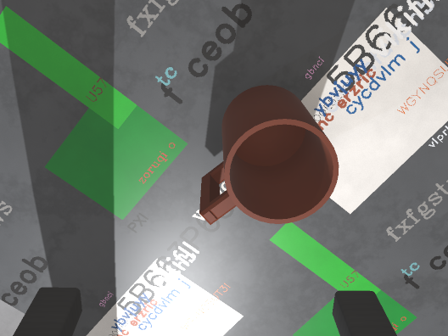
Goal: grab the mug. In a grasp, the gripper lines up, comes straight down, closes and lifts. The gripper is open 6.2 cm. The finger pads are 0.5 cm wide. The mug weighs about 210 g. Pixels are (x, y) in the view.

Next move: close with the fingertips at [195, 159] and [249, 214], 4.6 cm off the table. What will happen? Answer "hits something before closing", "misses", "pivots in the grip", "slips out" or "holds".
holds
